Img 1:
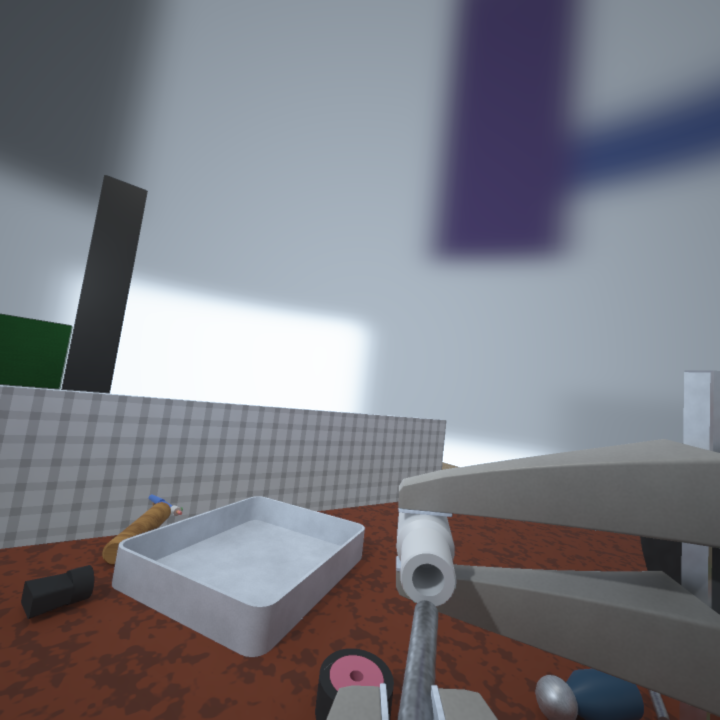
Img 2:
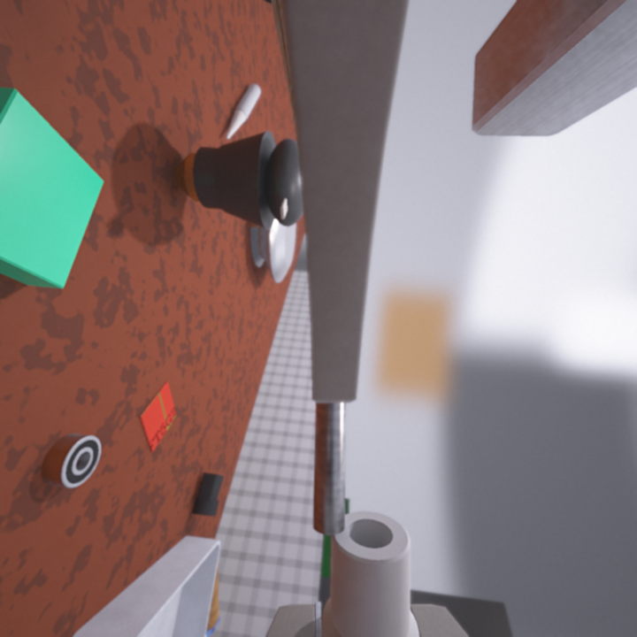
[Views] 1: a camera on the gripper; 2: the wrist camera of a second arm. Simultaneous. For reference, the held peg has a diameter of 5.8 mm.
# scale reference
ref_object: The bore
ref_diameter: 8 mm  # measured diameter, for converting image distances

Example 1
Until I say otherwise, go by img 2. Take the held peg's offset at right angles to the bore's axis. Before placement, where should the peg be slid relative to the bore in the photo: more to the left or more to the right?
It should be slid more to the right.

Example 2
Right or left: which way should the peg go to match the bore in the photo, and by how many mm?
Right, 7.4 mm

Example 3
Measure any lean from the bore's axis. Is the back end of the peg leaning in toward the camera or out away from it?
away

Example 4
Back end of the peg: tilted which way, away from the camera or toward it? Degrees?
Away from the camera, 7°

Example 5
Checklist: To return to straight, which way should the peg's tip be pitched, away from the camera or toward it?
The tip should be pitched 7° away from the camera.
